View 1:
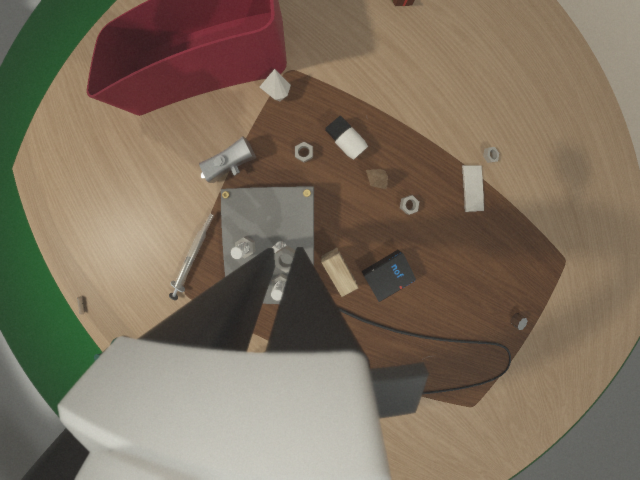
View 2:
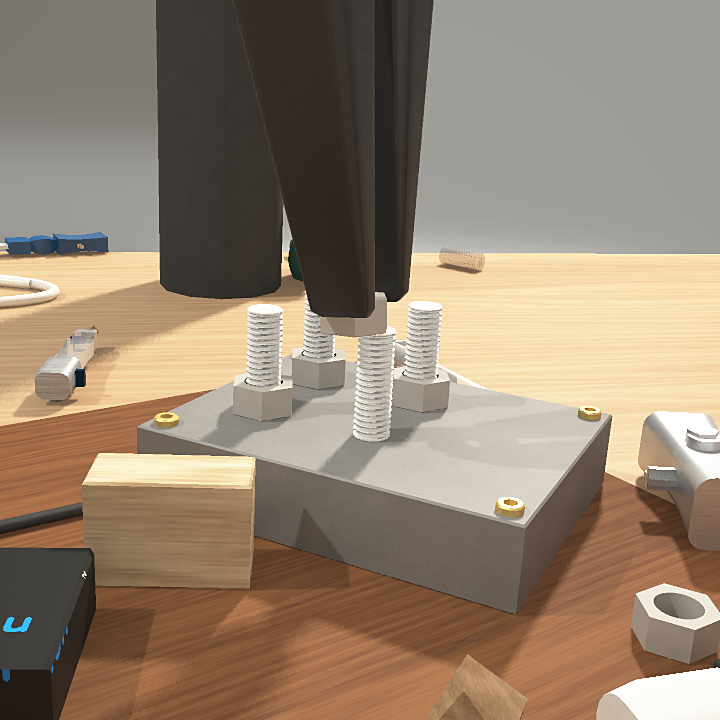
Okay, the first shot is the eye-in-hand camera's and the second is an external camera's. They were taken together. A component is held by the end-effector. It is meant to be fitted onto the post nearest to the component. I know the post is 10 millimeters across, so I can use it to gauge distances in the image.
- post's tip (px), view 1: (275, 253)
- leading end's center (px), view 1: (287, 257)
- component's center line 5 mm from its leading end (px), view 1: (286, 259)
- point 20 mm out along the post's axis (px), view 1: (270, 260)
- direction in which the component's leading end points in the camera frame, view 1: [0.04, -0.23, 0.97]
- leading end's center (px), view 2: (352, 329)
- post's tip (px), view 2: (377, 329)
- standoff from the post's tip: 1.6 mm
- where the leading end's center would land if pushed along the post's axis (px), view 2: (352, 336)
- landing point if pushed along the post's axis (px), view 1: (287, 256)

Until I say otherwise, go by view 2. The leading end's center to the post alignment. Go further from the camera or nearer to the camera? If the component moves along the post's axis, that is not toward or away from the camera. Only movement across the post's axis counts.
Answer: further

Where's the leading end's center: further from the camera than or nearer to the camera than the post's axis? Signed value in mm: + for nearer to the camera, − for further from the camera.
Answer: 7.7

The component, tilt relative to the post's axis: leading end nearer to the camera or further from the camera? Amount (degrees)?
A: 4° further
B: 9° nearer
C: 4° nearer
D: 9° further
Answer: C

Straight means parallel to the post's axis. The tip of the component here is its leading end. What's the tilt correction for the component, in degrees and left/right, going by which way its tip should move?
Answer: 3° left

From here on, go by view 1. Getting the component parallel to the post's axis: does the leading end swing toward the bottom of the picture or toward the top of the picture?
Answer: down
